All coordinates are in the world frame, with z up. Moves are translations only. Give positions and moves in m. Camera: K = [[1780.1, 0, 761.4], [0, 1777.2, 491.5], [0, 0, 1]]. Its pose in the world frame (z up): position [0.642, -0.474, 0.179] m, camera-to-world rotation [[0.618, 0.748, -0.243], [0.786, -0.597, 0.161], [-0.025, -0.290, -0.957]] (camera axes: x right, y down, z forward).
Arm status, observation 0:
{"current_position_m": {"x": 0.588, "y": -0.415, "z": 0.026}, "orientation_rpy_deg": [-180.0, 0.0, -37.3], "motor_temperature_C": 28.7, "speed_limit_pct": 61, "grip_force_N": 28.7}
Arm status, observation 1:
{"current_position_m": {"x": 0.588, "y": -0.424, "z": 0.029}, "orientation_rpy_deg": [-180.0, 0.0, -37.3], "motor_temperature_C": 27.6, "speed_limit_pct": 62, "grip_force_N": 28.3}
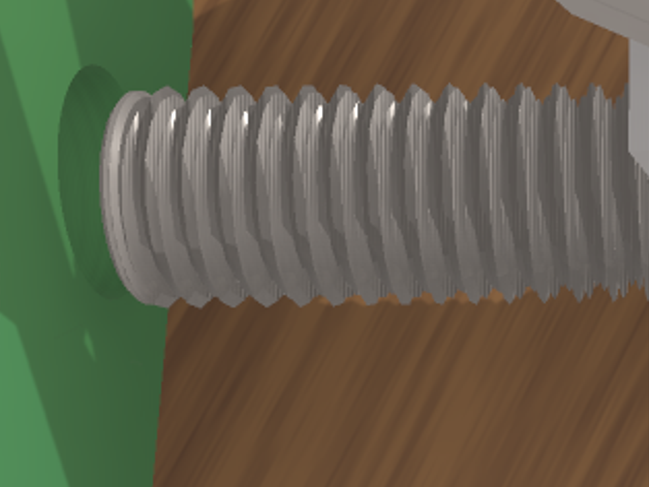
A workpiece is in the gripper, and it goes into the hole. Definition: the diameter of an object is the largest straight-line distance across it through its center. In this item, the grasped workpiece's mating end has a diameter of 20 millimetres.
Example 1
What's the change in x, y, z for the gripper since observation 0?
{"x": 0.000, "y": -0.009, "z": 0.003}

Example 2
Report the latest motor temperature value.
27.6 C
